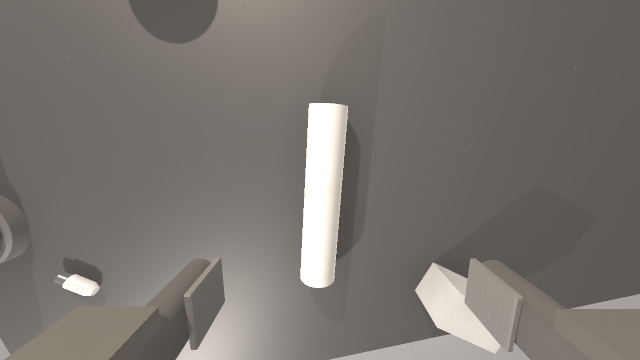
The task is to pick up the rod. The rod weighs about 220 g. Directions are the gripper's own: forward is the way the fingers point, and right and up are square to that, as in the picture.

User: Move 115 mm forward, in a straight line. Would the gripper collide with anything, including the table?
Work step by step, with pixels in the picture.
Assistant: Path of the gripper's tip: (344, 280) to (332, 202)
Height above the table: 177 mm to 62 mm
Nothing is in the way.
Answer: No.

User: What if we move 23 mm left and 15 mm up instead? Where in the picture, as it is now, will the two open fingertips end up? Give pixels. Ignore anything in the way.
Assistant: (165, 247) and (415, 248)

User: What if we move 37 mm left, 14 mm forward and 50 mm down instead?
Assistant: (172, 346) and (367, 348)

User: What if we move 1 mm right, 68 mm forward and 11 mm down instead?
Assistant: (265, 235) and (409, 236)

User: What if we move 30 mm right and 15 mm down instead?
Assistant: (295, 310) and (532, 311)

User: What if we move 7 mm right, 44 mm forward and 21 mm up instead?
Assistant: (262, 203) and (436, 203)

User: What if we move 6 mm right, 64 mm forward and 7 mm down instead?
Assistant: (269, 233) and (417, 233)

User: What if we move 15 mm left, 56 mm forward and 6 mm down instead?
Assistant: (237, 235) and (392, 236)

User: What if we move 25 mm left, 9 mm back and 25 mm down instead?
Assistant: (160, 346) and (411, 347)
